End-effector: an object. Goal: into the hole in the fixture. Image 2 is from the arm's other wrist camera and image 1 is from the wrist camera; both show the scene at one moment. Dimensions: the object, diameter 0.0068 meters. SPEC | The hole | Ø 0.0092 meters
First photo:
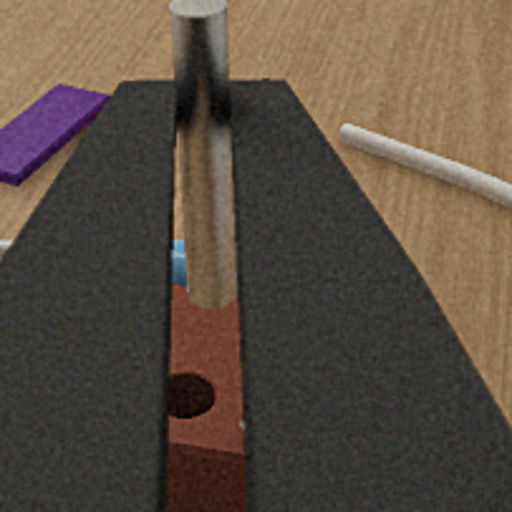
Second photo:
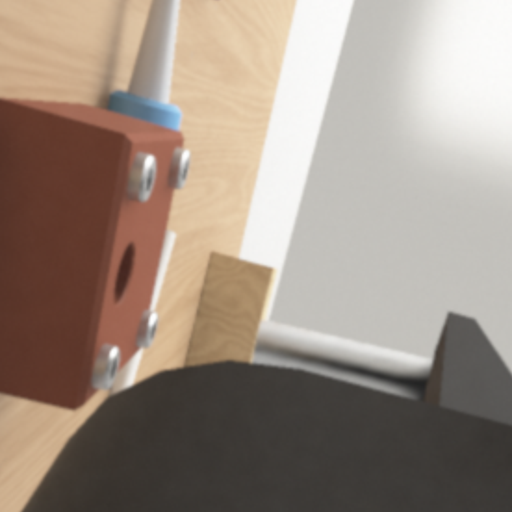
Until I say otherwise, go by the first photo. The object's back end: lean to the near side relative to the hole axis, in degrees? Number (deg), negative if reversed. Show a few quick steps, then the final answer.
Tip at [212, 292]
30 mm back along its center line: [202, 100]
If it were straight, that would be at [207, 101]
The difference has a component of 1.0 px to the far side
At about 3.91 px/mm, that's 1.0 / 3.91 = 0.3 mm
Its back end leans asin(0.3 / 30) = 1° that way, so its tip points to the near side
Answer: -1
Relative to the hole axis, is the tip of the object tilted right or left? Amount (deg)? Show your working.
Tip at [212, 292]
30 mm back along its center line: [202, 100]
If it were straight, that would be at [207, 101]
The difference has a component of 5.2 px left
At about 8.08 px/mm, that's 5.2 / 8.08 = 0.6 mm
Its back end leans asin(0.6 / 30) = 1° that way, so its tip points right
Answer: right, 1 degree
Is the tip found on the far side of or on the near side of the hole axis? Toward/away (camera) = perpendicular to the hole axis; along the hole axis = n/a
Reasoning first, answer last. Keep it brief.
The first photo: tip at [212, 292], hole at [185, 394]
The second photo: tip at [257, 341], hole at [124, 274]
Let g be the gap along the axis, d the offset away from the first photo's camera, and s the offset to the right in the first photo
s ≈ 4.3 mm
In the first photo it looks 13.5 mm out along the axis: 0.72 g + 0.69 d - 0.01 s = 13.5
In the second photo it looks 20.3 mm out along the axis: 0.98 g + 0.18 d + 0.1 s = 20.3
Solving: g = 20.6 mm, d = -1.9 mm
Answer: near side
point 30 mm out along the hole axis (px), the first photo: [178, 229]
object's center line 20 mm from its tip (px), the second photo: [387, 371]
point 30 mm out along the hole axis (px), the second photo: [326, 327]
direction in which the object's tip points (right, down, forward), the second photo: [-0.96, -0.22, -0.15]
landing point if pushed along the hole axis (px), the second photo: [117, 306]
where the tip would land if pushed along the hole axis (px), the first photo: [214, 403]
